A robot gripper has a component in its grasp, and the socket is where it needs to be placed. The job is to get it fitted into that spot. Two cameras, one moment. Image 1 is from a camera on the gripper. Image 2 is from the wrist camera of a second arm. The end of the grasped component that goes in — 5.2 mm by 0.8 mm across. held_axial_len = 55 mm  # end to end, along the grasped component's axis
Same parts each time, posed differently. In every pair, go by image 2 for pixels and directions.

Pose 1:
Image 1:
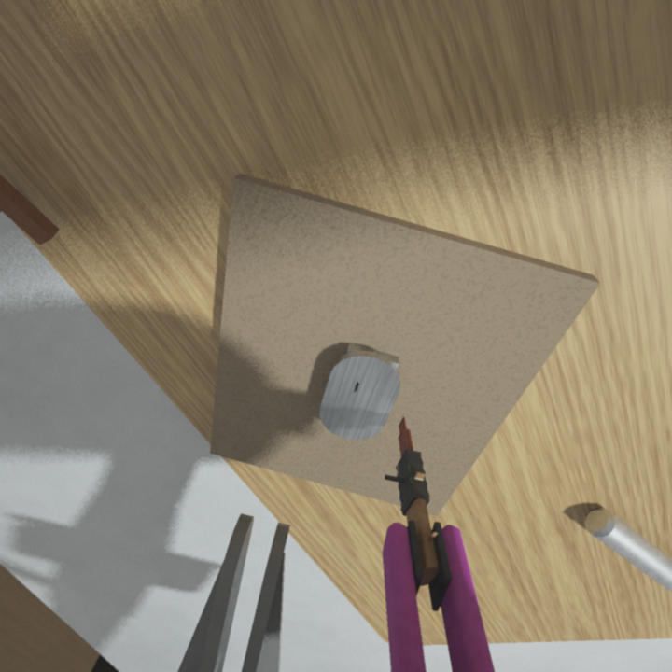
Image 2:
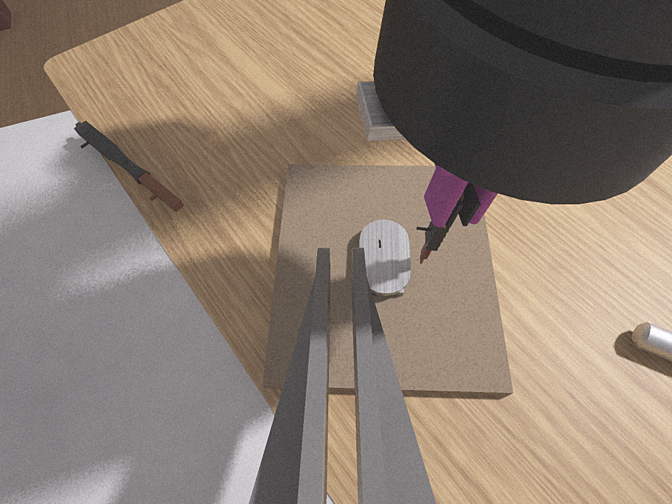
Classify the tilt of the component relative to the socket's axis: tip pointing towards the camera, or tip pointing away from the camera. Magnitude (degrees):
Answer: Towards, 4 degrees
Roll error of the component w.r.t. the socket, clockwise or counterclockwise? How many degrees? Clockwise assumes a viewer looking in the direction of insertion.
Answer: Clockwise, 3 degrees
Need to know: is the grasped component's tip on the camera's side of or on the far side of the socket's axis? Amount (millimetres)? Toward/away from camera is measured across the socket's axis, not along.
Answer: Camera's side, 4.6 mm
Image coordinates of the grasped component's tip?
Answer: (420, 260)
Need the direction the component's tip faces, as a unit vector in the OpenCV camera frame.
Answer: [-0.09, 0.51, 0.86]

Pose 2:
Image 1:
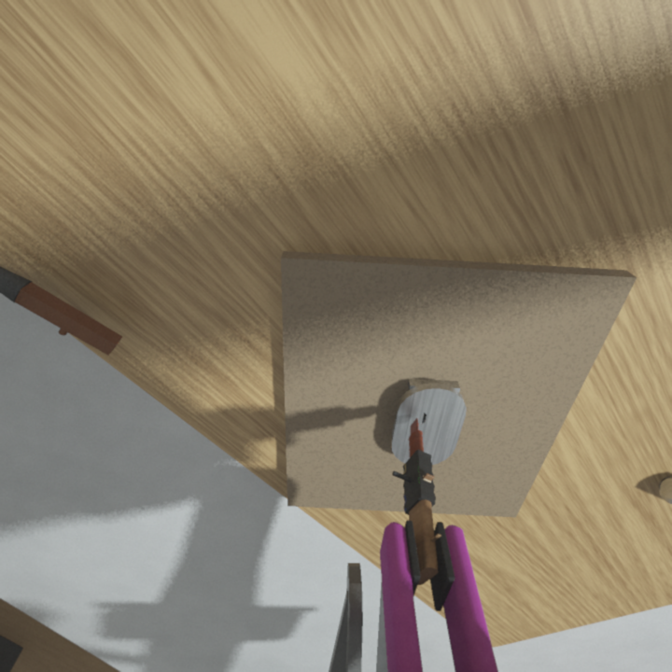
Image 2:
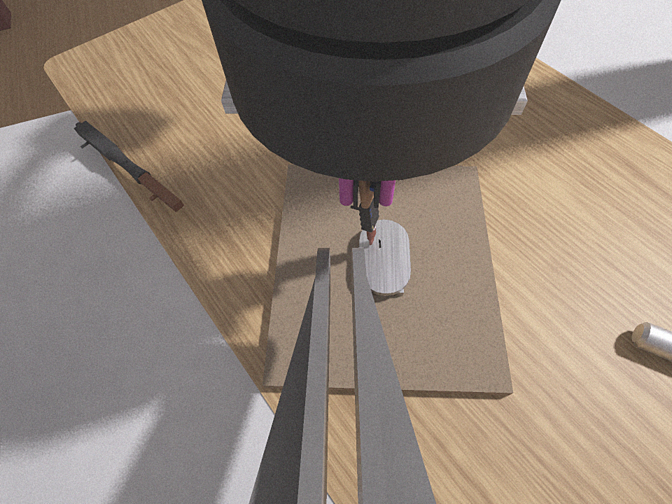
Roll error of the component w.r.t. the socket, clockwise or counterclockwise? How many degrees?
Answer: Clockwise, 21 degrees
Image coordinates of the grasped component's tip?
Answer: (372, 242)
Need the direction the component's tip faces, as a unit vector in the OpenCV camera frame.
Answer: [0.12, 0.48, 0.87]

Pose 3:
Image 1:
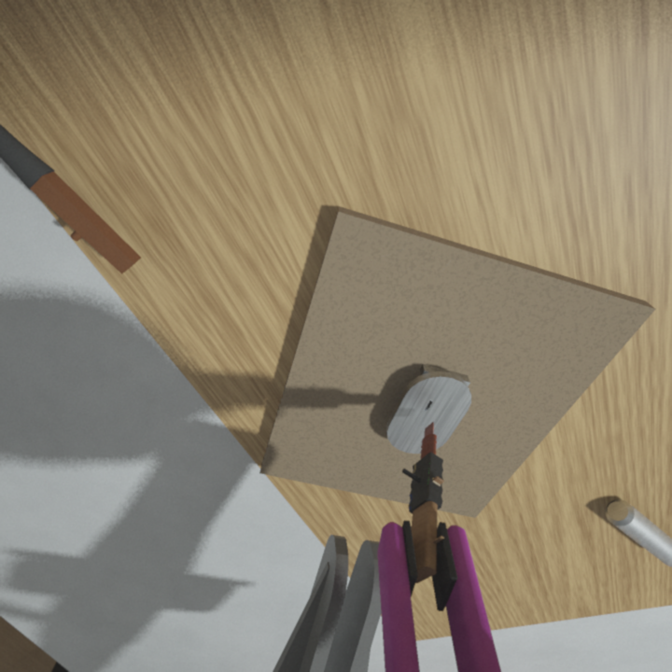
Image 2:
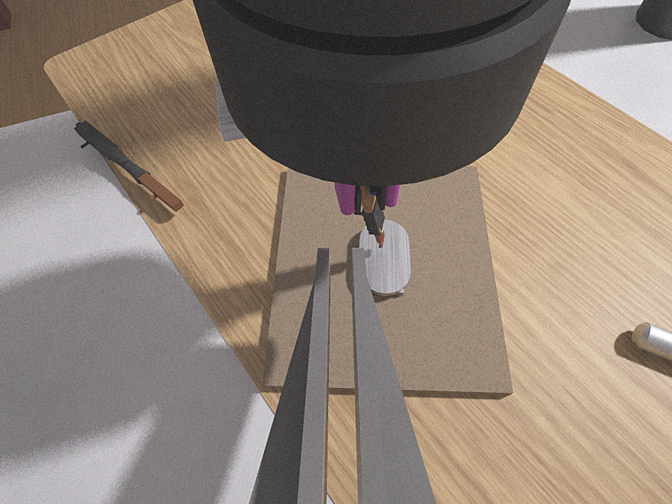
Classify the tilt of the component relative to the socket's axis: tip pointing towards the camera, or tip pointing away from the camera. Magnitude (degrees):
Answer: Away, 3 degrees
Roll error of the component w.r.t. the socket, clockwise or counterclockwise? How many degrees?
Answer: Clockwise, 14 degrees
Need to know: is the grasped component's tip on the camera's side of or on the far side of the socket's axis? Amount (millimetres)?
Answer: Camera's side, 3.5 mm
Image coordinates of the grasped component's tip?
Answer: (382, 244)
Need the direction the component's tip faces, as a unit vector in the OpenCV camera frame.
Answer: [0.24, 0.45, 0.86]

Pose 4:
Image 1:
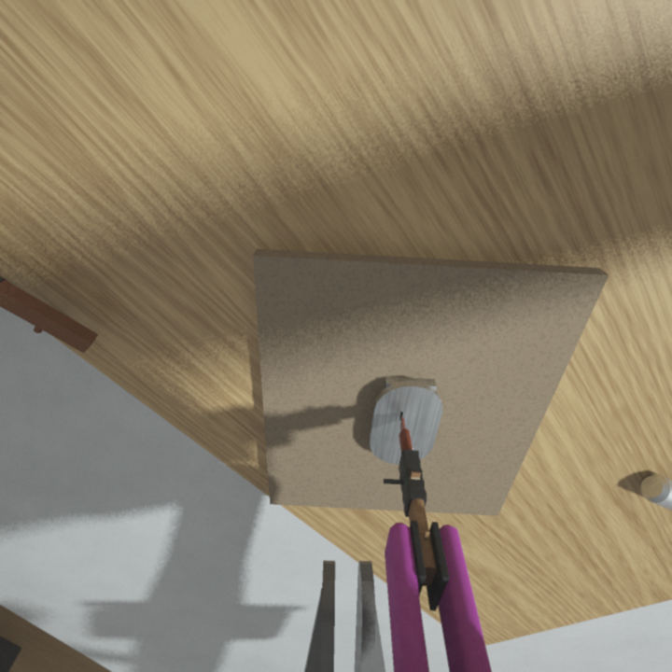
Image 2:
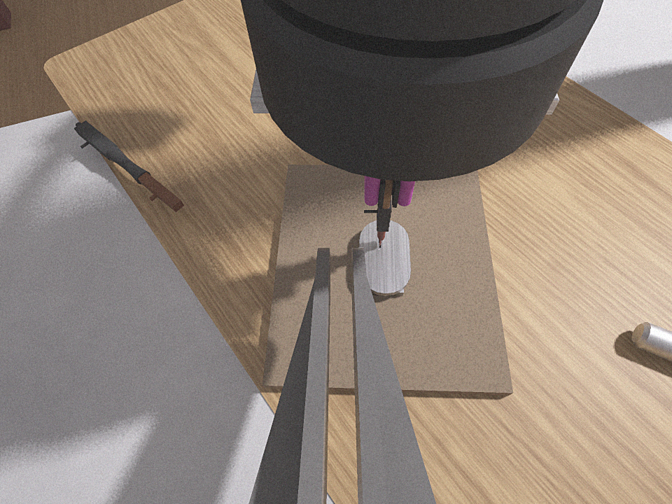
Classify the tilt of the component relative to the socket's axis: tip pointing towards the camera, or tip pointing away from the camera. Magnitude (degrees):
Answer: 0 degrees
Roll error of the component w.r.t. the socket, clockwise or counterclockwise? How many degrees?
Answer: 0 degrees
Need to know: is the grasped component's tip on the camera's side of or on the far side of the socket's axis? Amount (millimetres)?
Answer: 0.0 mm
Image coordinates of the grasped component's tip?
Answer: (380, 241)
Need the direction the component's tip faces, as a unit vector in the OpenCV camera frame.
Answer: [0.03, 0.48, 0.88]

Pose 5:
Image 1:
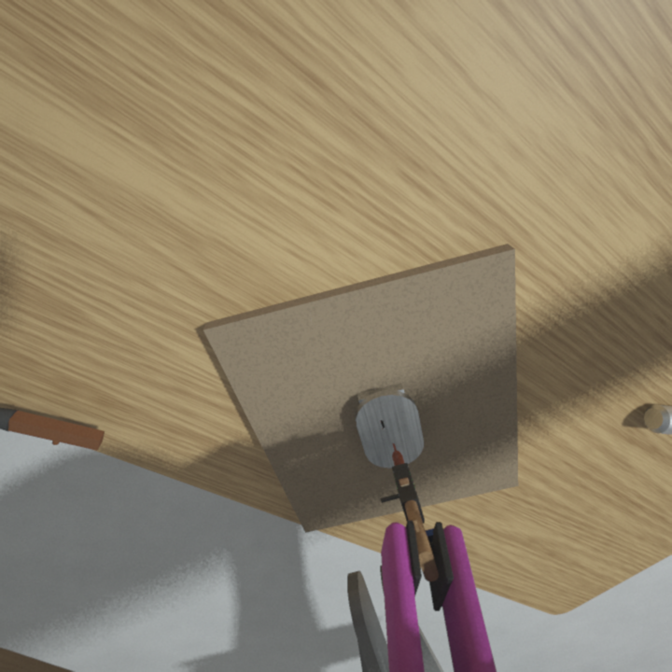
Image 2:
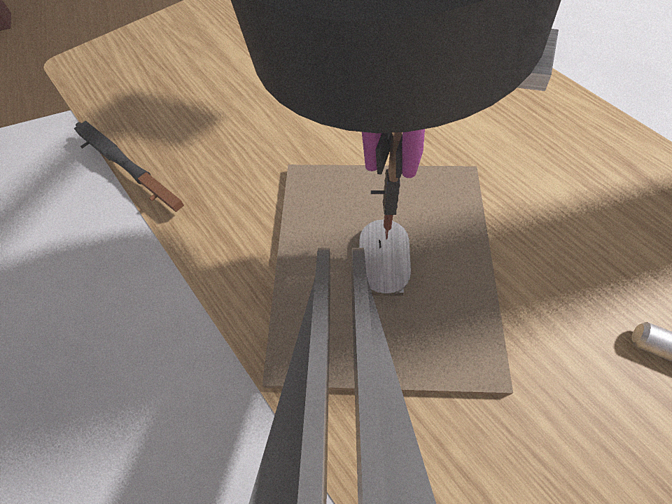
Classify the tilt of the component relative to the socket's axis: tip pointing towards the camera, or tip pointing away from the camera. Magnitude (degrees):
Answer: Towards, 15 degrees
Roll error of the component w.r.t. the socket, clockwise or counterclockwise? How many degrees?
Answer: Counterclockwise, 2 degrees
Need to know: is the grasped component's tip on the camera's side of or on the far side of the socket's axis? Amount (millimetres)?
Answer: Camera's side, 1.8 mm
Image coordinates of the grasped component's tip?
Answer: (386, 236)
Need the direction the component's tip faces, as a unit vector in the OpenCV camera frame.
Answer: [0.01, 0.69, 0.72]

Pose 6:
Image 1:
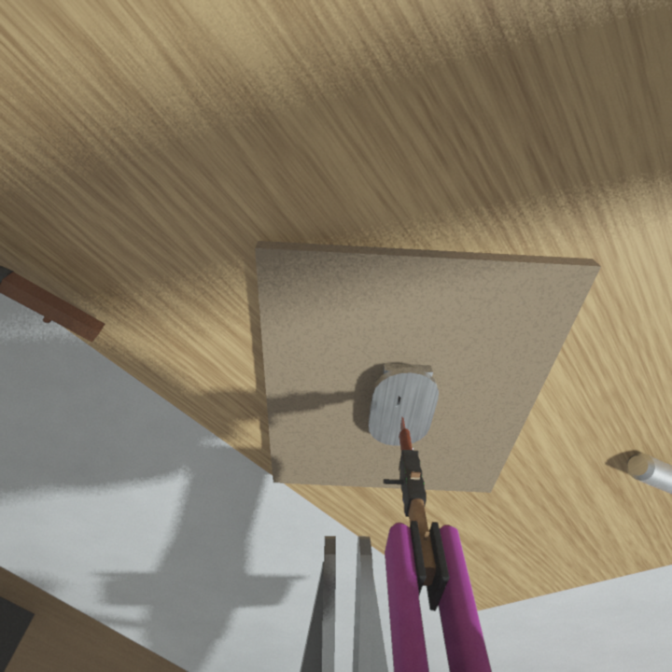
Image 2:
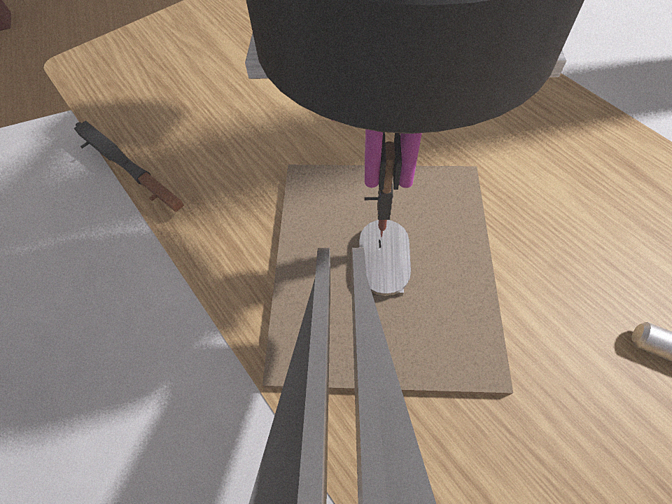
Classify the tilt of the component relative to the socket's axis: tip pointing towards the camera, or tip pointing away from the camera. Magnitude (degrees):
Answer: Towards, 3 degrees
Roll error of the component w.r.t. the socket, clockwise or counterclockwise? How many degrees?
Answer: Counterclockwise, 1 degree
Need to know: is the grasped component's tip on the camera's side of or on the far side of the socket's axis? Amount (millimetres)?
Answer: Far side, 0.1 mm
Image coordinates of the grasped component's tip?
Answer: (381, 233)
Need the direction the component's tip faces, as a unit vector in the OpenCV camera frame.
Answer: [0.03, 0.53, 0.85]
